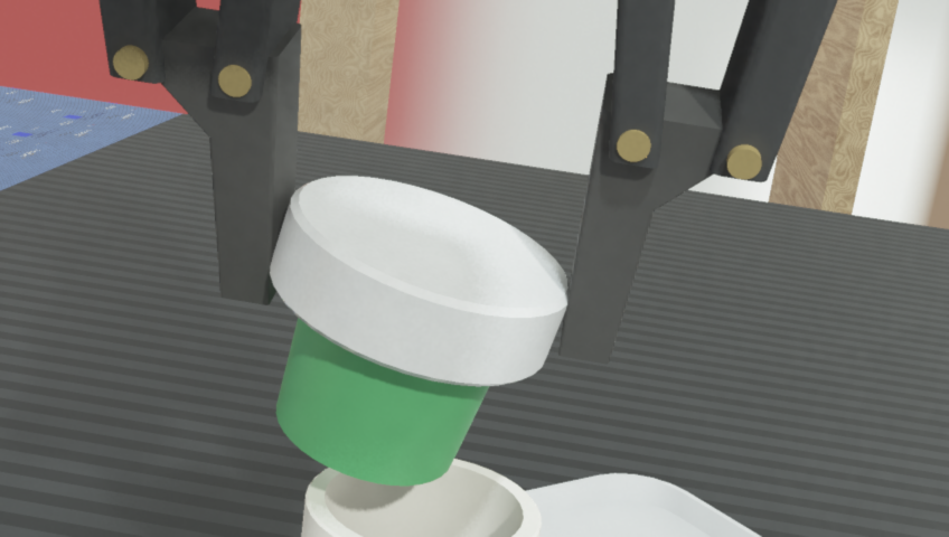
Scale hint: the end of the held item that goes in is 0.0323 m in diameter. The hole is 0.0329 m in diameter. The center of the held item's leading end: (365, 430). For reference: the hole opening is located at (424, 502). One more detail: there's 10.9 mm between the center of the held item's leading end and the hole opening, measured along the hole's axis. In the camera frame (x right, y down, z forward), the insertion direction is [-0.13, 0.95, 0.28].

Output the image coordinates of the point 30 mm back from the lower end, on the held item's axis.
(424, 269)

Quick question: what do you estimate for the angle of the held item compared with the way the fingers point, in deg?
16°

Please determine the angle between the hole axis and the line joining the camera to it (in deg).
63°

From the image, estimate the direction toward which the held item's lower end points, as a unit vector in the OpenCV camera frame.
[-0.33, 0.88, 0.35]

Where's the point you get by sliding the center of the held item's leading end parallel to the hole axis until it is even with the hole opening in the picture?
(358, 491)

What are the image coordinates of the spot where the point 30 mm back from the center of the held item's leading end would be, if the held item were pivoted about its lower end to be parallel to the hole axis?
(385, 254)

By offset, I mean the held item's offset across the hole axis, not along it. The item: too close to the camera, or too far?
Too far

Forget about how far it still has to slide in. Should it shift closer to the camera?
Yes

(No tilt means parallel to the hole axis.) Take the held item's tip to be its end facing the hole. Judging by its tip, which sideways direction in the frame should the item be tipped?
Right

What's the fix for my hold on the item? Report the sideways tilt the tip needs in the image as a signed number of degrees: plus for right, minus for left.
12°

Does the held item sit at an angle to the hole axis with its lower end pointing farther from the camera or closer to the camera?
Farther
